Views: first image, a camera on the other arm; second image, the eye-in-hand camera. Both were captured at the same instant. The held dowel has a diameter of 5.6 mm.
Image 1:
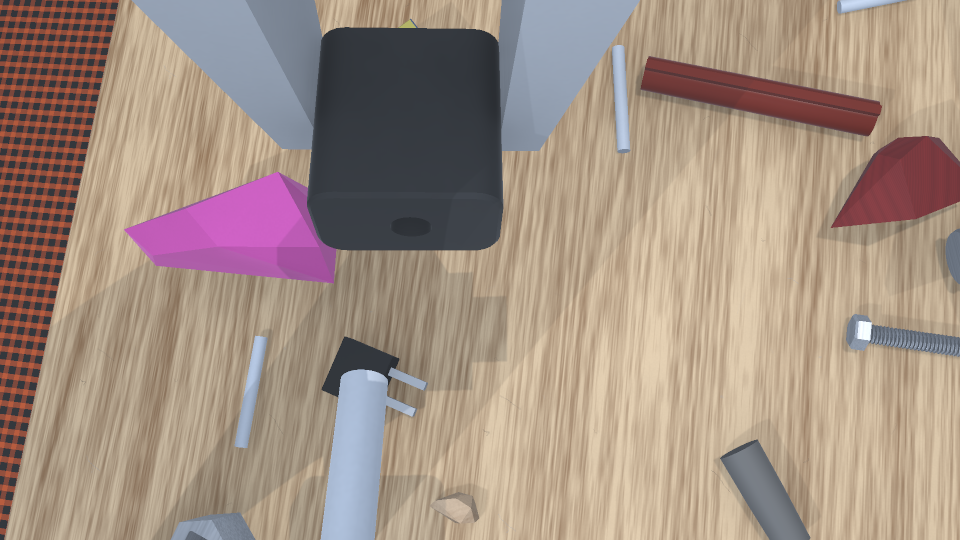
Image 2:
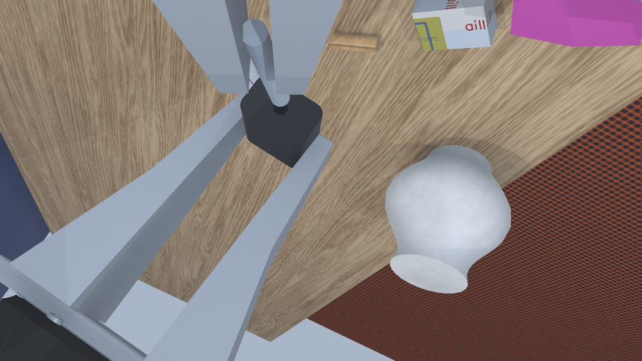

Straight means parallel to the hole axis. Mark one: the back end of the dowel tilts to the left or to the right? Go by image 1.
left

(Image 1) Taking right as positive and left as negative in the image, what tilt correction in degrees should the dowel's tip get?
-2.5°

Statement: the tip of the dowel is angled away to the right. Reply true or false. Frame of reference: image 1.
true

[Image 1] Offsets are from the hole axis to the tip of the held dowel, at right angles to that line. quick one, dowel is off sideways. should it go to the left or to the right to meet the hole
to the right

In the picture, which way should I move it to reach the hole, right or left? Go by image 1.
right

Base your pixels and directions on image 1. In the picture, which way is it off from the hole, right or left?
left

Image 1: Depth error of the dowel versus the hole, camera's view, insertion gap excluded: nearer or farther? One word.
nearer

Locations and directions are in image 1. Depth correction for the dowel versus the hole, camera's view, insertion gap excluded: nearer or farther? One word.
farther

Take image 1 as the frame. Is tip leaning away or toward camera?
away
